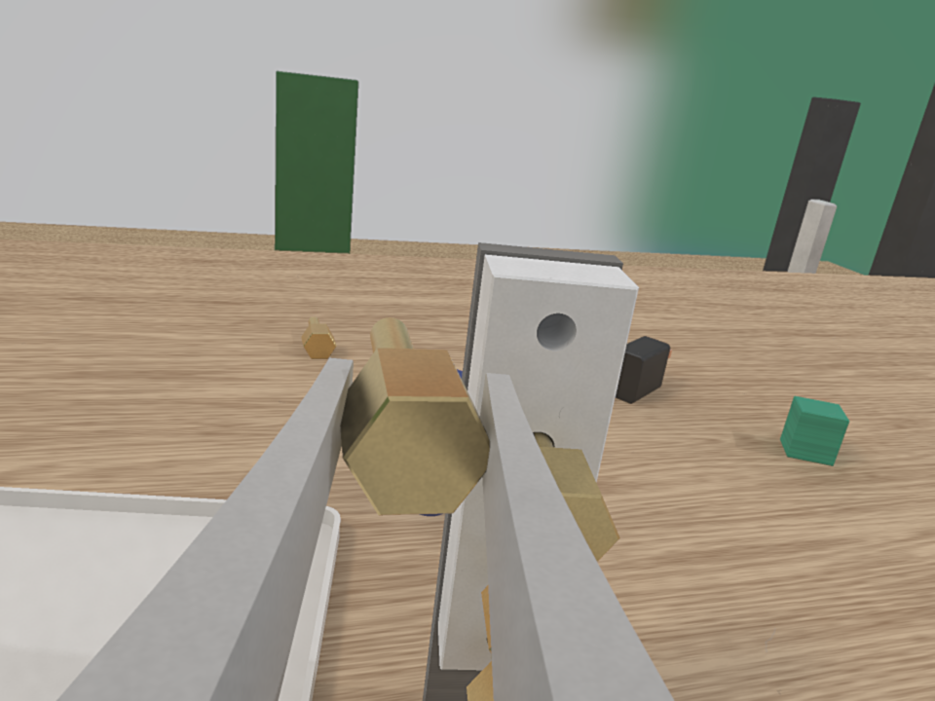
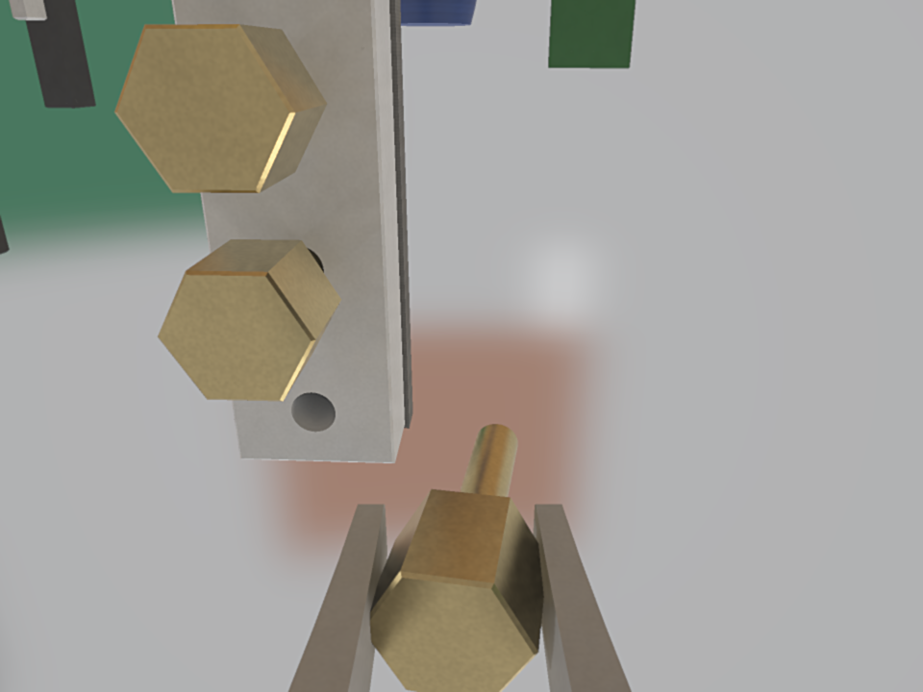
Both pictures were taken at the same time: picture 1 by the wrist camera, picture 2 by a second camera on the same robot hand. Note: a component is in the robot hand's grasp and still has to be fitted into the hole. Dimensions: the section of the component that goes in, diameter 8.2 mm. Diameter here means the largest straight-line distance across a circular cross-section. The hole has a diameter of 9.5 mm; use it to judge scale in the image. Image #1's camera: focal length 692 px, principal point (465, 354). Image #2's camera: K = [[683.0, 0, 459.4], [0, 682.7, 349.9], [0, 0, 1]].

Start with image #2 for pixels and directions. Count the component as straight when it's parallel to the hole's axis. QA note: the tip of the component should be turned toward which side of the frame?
Left

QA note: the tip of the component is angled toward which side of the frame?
Right

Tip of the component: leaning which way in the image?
Right

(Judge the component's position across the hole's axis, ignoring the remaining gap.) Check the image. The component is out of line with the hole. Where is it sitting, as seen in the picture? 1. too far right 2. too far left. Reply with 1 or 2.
1

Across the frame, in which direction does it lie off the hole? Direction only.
right

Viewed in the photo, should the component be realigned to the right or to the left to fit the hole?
Left

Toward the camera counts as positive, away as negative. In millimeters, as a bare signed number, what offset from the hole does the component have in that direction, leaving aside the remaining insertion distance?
10

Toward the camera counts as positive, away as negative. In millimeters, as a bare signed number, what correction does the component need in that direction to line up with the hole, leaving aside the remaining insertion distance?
-10

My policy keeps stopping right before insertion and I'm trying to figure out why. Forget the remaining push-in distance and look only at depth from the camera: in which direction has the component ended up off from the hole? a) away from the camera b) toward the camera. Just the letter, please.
b
